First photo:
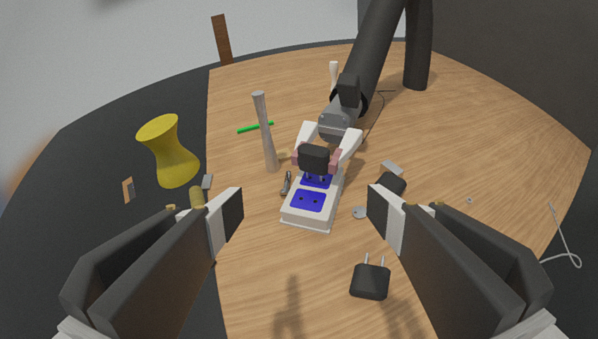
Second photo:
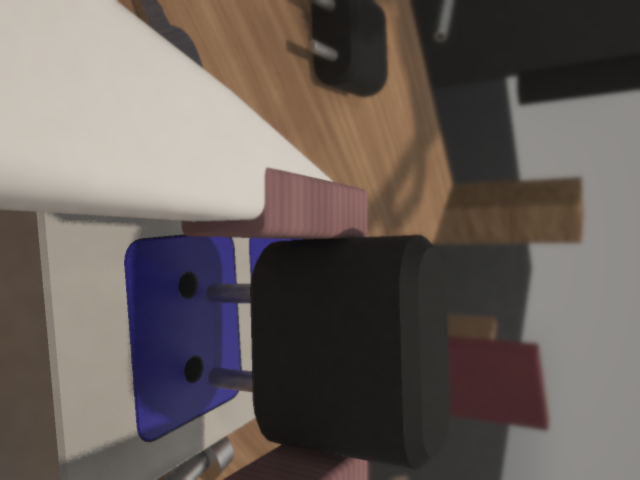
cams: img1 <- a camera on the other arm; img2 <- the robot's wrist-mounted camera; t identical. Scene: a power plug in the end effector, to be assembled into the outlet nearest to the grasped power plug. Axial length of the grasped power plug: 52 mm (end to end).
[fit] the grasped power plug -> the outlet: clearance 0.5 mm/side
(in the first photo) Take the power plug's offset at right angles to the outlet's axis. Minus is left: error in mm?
-3.4 mm
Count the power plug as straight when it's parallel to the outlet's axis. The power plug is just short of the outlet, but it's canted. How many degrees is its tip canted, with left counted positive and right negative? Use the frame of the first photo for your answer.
+2°
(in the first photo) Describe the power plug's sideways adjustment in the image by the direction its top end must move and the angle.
Left, 2°
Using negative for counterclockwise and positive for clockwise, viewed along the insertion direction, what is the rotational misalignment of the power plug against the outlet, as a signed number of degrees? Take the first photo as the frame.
+5°
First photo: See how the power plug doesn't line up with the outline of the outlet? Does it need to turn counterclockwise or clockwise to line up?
counterclockwise
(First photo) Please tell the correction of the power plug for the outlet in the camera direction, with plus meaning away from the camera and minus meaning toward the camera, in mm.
+2.8 mm
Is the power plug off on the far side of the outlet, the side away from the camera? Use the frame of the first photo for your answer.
No
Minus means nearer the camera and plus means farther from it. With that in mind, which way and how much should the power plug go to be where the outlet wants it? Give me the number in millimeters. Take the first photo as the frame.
+2.8 mm
